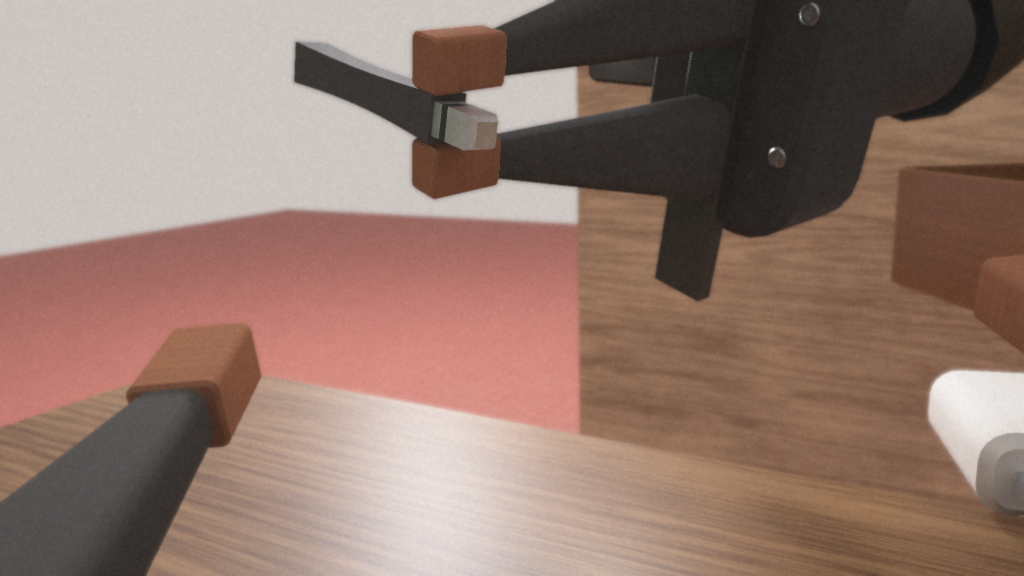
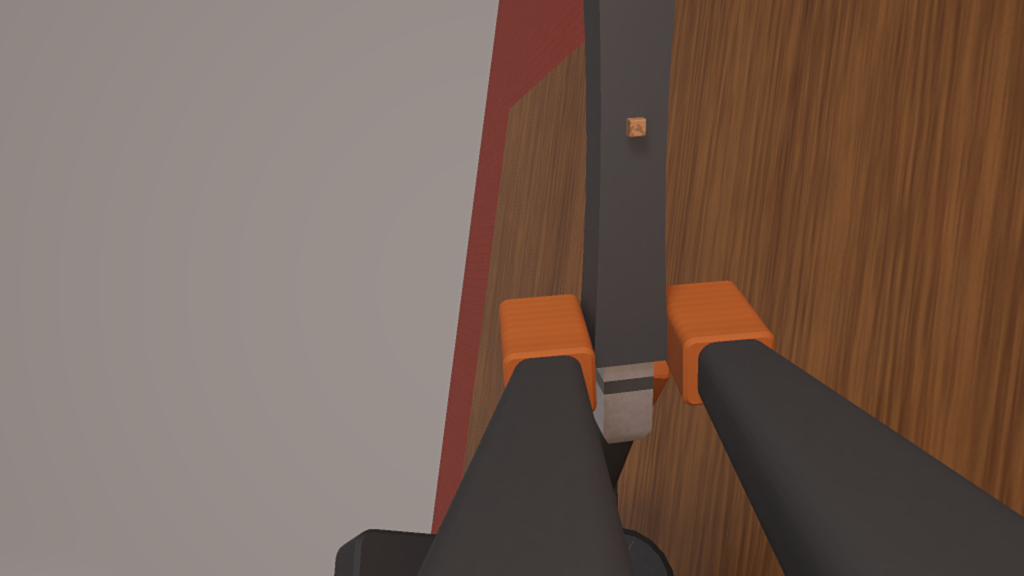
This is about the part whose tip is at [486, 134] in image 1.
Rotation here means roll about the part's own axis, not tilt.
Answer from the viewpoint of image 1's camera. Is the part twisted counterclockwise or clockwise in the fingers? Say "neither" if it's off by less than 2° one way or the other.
clockwise
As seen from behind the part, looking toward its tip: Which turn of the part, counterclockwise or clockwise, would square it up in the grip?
clockwise
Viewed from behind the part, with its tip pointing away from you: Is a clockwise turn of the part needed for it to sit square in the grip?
yes
